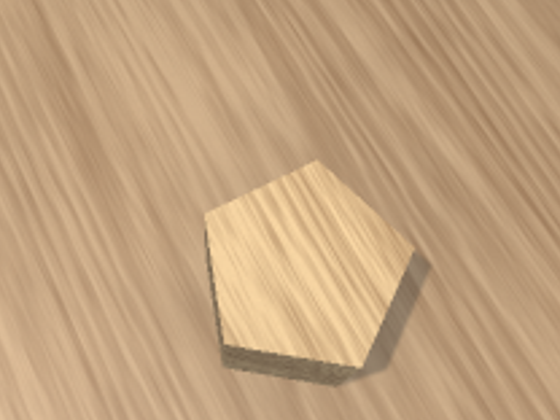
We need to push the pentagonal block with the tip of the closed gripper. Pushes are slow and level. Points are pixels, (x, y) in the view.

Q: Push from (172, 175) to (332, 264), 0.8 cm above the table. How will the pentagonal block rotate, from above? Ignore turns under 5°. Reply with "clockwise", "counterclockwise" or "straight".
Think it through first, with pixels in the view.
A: In the view, it goes mostly right.
The center of mass is at (296, 283). Projected to the push's height, it's at (292, 292).
The push's line passes above the center of mass.
Pushing right, above the center of mass, turns it clockwise.
Answer: clockwise
